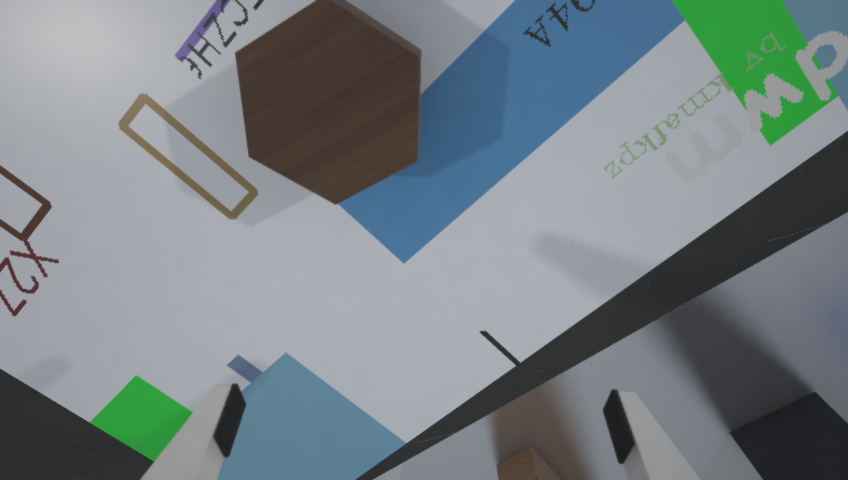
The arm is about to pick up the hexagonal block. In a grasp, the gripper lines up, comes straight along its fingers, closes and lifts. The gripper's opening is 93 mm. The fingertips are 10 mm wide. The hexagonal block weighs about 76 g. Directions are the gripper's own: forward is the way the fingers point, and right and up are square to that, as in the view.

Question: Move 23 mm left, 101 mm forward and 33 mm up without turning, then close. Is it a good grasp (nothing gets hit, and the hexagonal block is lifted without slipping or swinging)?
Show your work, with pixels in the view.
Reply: Open fingertips: (241, 103) and (491, 106)
Their height above the table: 25 mm
Way in: clear.
The fingers overlap it by 18 mm from their tips.
Width at the pads: 59 mm
Once gripped, the pads press on it head-on.
Weight: about 76 g
Center of mass: (340, 100)
The pads can hold that.
Answer: Yes

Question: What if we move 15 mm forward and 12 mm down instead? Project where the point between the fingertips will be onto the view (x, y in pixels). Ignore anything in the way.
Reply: (424, 373)

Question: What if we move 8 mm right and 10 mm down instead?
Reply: (453, 418)

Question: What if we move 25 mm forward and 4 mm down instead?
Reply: (425, 330)

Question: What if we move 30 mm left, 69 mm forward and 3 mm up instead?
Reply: (342, 220)

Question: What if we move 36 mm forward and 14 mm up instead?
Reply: (426, 261)

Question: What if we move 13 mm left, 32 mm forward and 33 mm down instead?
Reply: (388, 368)
